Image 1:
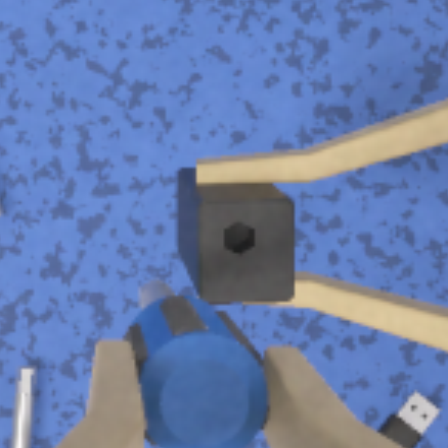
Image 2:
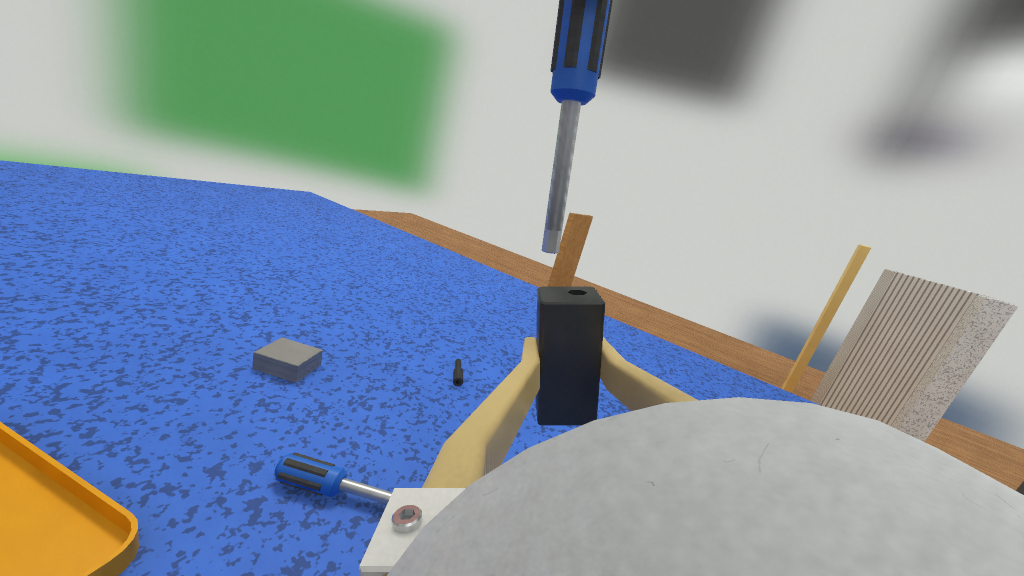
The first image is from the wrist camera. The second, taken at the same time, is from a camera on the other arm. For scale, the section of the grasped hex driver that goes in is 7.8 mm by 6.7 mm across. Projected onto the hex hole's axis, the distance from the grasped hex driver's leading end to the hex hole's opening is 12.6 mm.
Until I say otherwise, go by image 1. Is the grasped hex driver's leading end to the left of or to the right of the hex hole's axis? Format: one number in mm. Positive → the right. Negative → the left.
-20.0
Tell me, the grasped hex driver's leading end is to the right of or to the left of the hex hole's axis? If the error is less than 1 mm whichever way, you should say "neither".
Left
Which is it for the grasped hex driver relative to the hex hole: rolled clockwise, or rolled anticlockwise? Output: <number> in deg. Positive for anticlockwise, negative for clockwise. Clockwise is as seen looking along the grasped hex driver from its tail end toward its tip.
0
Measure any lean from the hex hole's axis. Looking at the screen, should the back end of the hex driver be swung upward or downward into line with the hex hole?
downward
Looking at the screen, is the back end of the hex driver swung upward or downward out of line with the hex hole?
upward
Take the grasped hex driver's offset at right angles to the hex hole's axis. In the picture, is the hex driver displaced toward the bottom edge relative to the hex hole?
Yes
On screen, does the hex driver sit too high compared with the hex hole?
No
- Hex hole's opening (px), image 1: (238, 238)
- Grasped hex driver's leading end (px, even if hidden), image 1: (155, 295)
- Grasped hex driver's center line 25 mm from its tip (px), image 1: (163, 312)
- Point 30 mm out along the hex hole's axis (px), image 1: (260, 267)
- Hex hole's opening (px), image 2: (577, 292)
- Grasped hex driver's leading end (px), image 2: (550, 252)
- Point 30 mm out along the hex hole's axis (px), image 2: (581, 216)
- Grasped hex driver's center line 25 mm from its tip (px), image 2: (558, 194)
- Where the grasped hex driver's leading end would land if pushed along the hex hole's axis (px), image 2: (549, 279)
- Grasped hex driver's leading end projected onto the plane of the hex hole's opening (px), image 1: (151, 281)
